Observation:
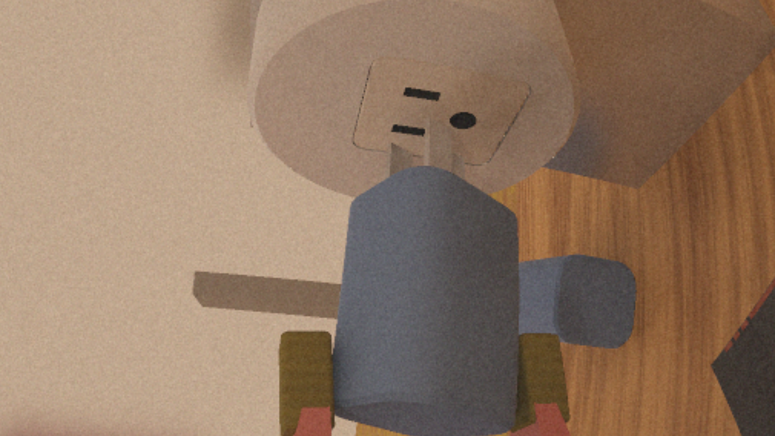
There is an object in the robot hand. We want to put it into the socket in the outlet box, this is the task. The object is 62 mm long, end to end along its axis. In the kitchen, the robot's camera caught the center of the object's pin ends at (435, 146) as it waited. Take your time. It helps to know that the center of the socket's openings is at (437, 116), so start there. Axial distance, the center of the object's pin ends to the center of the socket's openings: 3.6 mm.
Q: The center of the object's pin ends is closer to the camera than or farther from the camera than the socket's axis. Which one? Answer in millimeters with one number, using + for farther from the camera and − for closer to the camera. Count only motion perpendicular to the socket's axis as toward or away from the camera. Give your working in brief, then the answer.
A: Tip at (435, 146), socket at (437, 116)
Gap along the axis ≈ 3.6 mm
Pushed straight in, it lands at (434, 134)
Its miss has a component of 17.7 px farther from the camera
Scale that way ≈ 2.79 px/mm
Offset = 17.7 / 2.79 = 6.3 mm
=> 6.3

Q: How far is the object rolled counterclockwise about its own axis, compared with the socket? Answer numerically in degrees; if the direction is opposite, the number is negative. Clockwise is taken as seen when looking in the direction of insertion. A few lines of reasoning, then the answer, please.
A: Across its tip, its midline runs from (408, 130) to (461, 162)
Matched to the socket, that would run from (400, 139) to (470, 154)
So it's rolled about 28° clockwise
=> -28

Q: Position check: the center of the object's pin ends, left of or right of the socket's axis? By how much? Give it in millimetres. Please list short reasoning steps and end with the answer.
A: Tip at (435, 146), socket at (437, 116)
Gap along the axis ≈ 3.6 mm
Pushed straight in, it lands at (434, 134)
Its miss has a component of 4.7 px left
Scale that way ≈ 4.44 px/mm
Offset = 4.7 / 4.44 = 1.1 mm
=> Left, 1.1 mm

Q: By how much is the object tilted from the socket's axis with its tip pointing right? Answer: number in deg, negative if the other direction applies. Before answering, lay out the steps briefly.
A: Tip at (435, 146)
50 mm back along its center line: (426, 361)
If it were straight, that would be at (443, 362)
The difference has a component of 17.3 px left
At about 5.21 px/mm, that's 17.3 / 5.21 = 3.3 mm
Its tail end leans asin(3.3 / 50) = 4° that way, so its tip points right
=> 4

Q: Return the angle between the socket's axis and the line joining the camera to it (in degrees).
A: 50°
